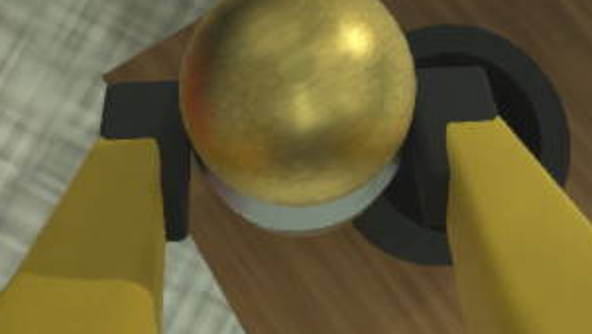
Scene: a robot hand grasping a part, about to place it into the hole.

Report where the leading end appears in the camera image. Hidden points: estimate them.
(300, 139)

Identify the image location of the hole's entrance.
(453, 140)

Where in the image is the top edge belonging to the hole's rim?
(451, 52)

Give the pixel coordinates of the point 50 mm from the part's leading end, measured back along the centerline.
(297, 81)

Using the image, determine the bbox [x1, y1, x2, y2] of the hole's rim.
[365, 52, 541, 233]

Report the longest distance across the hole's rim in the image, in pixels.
183 px

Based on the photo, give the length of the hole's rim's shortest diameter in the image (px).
174 px

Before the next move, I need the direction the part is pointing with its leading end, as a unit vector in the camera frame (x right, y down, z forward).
[-0.03, 0.33, 0.94]

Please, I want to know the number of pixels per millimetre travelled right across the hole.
6.6

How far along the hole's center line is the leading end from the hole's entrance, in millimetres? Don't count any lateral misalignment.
Hard to tell from nearly end-on: probably 4 to 22 mm. A side view would help.

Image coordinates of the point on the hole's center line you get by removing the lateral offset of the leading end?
(466, 131)

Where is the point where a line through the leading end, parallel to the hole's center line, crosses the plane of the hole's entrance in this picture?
(298, 148)

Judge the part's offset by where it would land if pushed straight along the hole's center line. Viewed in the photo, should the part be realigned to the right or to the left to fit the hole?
Right

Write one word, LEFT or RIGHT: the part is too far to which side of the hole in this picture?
LEFT

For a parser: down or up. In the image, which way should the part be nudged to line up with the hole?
up

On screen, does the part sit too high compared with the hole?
No

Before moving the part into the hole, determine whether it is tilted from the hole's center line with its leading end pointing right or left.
Right
